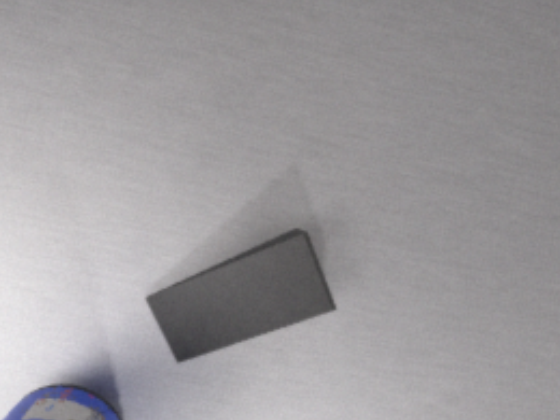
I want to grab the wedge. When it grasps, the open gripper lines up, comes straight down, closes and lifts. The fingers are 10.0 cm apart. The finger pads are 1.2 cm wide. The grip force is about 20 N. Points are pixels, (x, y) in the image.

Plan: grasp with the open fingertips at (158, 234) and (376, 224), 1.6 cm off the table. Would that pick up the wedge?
No.
